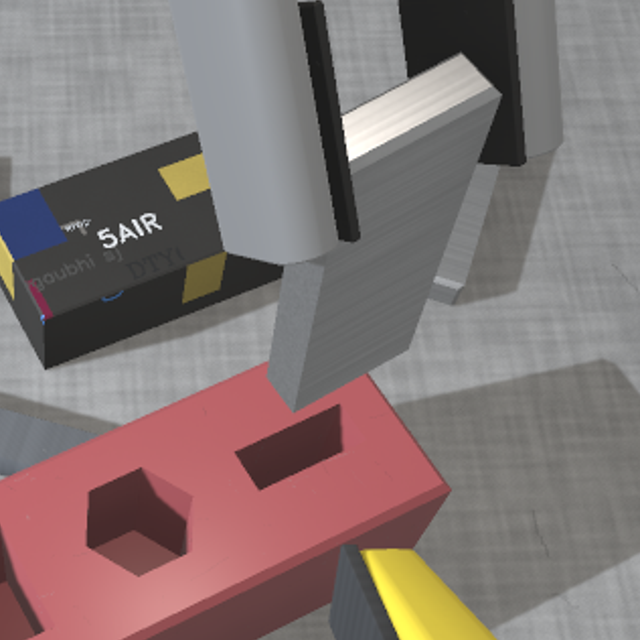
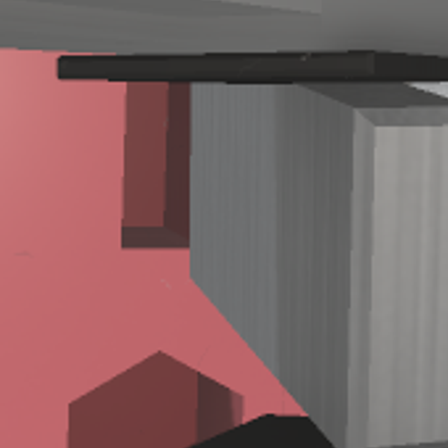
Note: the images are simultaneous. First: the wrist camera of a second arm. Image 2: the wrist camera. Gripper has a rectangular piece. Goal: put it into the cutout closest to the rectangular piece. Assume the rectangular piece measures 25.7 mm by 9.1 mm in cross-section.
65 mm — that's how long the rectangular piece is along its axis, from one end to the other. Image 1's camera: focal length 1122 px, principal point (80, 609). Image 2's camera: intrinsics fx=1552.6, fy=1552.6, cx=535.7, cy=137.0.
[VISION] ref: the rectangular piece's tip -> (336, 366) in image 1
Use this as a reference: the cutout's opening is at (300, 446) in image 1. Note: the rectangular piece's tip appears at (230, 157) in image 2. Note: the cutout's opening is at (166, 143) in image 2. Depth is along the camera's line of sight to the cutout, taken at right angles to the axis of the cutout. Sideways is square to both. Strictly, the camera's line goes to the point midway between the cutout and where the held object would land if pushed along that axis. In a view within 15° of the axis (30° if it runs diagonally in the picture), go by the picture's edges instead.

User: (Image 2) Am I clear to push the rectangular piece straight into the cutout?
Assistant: No. Tilt the rectangular piece's back end 5° up in the image, pivoting on its tip. Twist it 2° clockwise, as seen from its back end. Shift the rectangular piece 1.4 mm left. Then push it straight in.
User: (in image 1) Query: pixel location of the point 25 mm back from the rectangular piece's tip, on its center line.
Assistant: (357, 286)
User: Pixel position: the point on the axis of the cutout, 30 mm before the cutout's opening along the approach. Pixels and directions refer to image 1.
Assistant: (330, 365)
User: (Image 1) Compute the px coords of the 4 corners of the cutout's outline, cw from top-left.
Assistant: (233, 452), (340, 402), (366, 440), (259, 491)
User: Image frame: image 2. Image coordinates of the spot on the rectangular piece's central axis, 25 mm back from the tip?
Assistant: (284, 195)
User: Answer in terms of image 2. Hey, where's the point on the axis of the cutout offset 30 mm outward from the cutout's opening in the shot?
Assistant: (214, 156)
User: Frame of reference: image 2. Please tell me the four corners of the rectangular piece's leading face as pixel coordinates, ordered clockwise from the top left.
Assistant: (200, 51), (262, 52), (259, 260), (198, 263)
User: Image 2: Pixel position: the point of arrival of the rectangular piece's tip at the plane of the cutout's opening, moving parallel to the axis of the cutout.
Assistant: (177, 144)
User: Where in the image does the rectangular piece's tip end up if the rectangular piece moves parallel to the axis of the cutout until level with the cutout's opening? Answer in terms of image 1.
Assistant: (303, 451)
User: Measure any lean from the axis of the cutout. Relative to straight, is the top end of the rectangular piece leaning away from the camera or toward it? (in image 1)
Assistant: It leans 4 degrees toward the camera.
